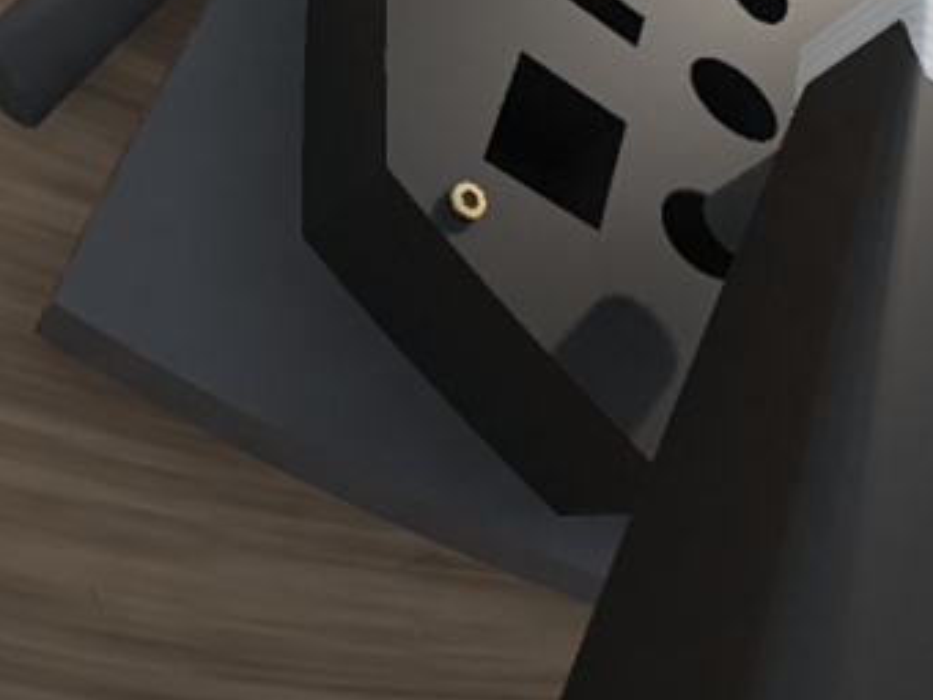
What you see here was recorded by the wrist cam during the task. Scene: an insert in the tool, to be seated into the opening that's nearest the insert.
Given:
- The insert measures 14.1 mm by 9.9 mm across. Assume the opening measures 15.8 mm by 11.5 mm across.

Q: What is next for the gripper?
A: Swing the insert's rear end 2.6° down in the image and 4.3° farther from the camera, pivoting on its tip. Twist it 2.4° clockwise, as seen from its rear end. Move the insert 1.5 mm up in the image and 1.9 mm farther from the camera. Then guide it straight in.
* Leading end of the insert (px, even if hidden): [746, 228]
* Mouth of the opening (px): [708, 235]
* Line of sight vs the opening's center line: 46.4°
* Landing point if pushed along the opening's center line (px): [705, 249]
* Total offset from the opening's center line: 2.4 mm
